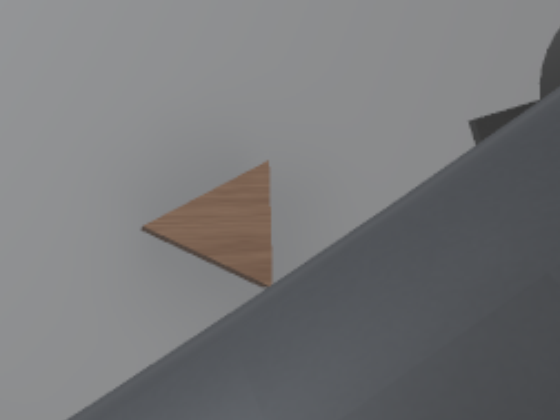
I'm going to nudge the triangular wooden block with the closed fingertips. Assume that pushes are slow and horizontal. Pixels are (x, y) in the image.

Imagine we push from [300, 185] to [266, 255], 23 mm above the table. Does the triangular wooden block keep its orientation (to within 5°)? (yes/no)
no
